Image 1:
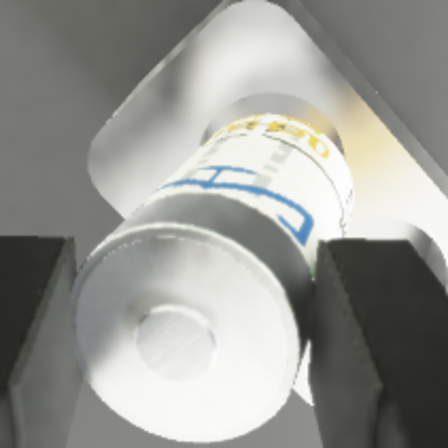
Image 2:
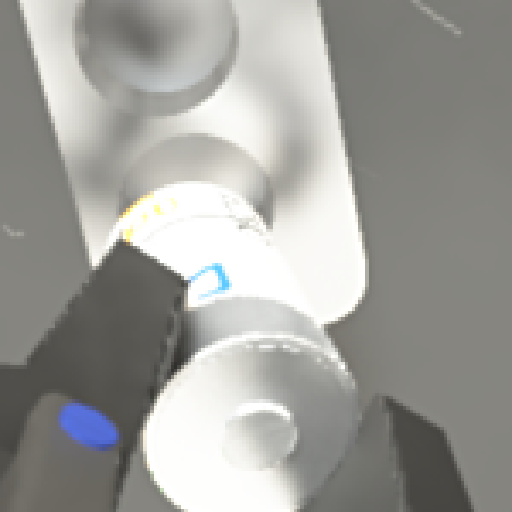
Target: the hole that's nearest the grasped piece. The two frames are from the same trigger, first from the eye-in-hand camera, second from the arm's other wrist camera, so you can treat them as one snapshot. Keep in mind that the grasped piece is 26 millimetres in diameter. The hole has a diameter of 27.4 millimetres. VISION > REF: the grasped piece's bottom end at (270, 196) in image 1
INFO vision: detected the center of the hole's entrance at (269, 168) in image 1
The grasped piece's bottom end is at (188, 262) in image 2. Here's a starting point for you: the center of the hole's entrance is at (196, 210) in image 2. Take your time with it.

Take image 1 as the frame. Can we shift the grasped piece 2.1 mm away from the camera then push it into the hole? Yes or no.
No. Swing the grasped piece's tail end 10 degrees right, pivoting on its tip. Then make that move, and guide it straight in.
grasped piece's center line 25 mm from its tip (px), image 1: (233, 254)
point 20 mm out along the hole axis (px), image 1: (267, 202)
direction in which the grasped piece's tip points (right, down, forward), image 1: [0.28, -0.42, 0.86]
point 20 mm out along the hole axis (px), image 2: (198, 246)
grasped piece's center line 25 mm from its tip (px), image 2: (217, 336)
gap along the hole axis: 23.0 mm
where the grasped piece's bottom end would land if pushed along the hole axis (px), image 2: (188, 218)
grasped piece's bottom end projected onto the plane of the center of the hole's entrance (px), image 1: (272, 156)
